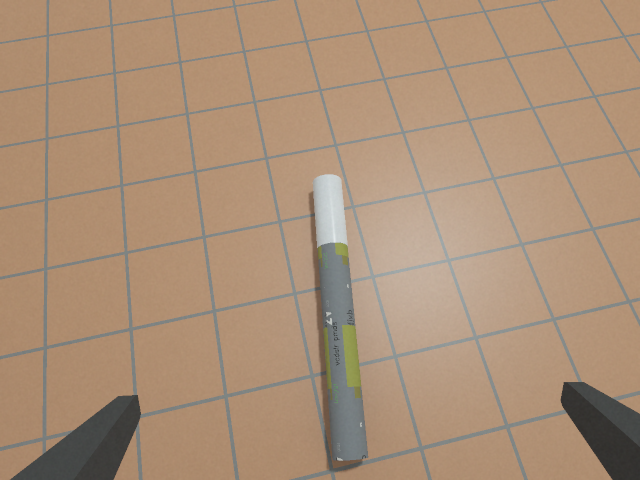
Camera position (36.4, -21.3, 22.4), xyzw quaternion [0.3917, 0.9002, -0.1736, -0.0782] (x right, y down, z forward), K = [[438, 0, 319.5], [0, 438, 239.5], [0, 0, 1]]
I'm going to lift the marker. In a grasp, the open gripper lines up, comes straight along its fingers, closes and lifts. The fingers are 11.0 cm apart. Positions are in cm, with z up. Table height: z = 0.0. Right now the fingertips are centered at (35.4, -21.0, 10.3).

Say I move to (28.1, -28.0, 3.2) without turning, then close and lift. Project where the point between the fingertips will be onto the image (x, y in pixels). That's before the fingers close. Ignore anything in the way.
(333, 188)

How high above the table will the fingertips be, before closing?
3.2 cm

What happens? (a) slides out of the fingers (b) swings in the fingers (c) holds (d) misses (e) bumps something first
d

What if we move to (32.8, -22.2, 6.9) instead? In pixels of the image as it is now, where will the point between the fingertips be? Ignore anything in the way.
(366, 319)

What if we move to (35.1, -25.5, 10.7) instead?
(237, 272)

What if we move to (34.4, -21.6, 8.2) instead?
(352, 361)

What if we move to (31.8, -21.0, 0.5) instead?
(386, 347)
